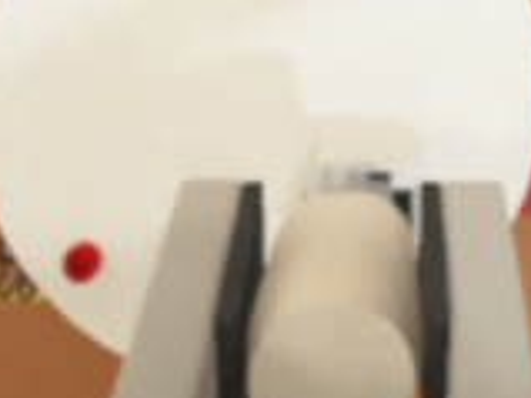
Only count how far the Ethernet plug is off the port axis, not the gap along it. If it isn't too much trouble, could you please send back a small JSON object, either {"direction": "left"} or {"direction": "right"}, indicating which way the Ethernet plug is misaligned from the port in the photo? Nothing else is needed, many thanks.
{"direction": "left"}
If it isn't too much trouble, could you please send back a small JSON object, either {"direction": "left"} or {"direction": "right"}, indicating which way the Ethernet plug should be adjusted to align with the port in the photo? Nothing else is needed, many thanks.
{"direction": "right"}
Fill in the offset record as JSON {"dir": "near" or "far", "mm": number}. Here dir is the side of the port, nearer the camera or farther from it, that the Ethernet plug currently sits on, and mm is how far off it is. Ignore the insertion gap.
{"dir": "near", "mm": 2}
